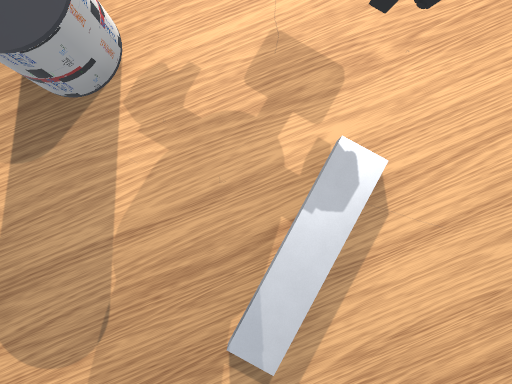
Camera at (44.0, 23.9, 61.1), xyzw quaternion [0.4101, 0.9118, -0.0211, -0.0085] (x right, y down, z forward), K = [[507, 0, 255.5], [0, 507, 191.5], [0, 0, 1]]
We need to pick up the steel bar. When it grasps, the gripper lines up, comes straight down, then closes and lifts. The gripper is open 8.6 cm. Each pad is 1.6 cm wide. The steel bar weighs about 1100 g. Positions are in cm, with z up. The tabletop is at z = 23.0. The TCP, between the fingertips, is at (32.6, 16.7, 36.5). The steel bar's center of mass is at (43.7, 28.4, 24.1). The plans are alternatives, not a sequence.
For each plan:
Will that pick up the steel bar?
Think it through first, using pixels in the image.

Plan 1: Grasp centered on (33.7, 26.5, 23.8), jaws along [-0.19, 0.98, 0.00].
Open fingertips: (326, 105) and (426, 164)
Their height above the table: 0.8 cm
Way in: clear.
Between the pads: nothing. They close 0.7 cm to the side of it.
Answer: No

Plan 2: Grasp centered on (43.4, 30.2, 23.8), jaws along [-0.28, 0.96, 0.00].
Open fingertips: (273, 240) and (380, 290)
Their height above the table: 0.8 cm
Way in: clear.
The fingers overlap it by 1.5 cm from their tips.
Width at the pads: 3.7 cm
Once gripped, the pads press on it head-on.
Weight: about 1100 g
Center of mass: (306, 253), 0.2 cm horizontally from the middle of where it's gripped
The pads can hold that.
Answer: Yes
